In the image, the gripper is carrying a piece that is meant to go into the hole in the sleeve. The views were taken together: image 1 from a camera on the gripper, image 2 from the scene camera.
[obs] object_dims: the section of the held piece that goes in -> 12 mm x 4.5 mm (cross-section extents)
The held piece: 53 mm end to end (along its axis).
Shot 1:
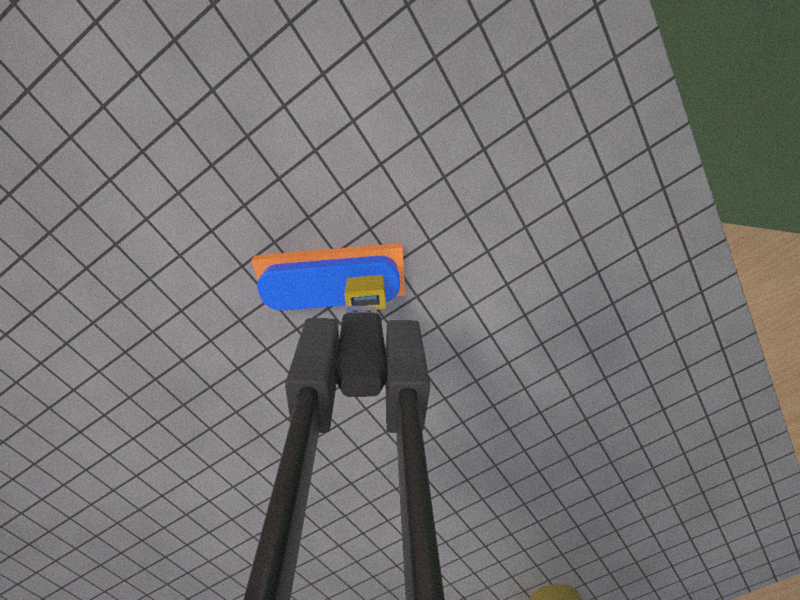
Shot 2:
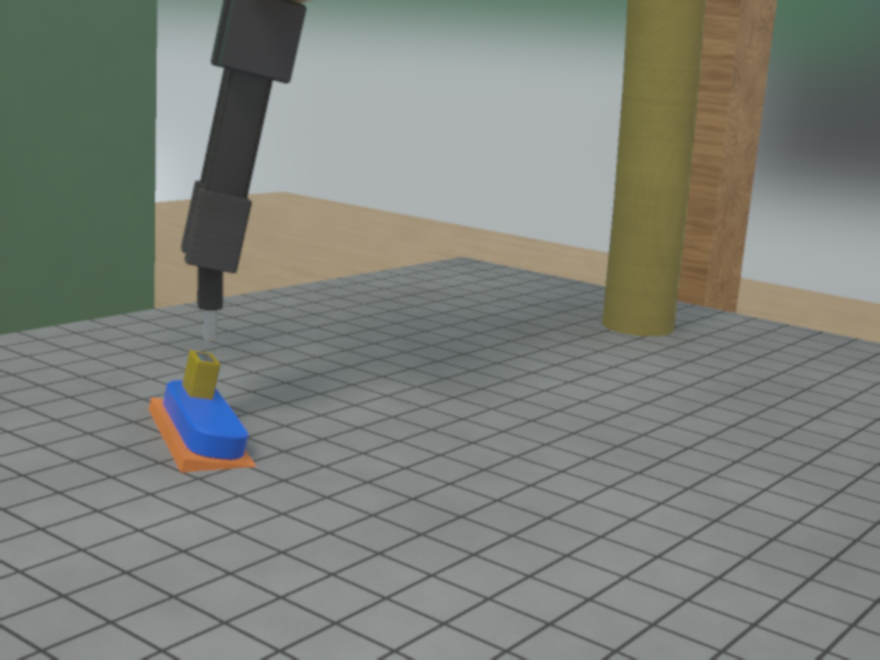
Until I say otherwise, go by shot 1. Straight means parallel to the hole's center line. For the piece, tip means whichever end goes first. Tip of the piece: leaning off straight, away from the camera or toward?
Away
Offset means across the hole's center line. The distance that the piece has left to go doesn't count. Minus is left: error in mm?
-1.2 mm
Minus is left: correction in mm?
1.2 mm
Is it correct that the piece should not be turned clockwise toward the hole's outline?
Yes
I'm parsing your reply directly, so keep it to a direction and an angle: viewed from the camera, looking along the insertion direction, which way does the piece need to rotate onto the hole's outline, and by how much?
counterclockwise 7°
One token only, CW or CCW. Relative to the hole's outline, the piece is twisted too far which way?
CW
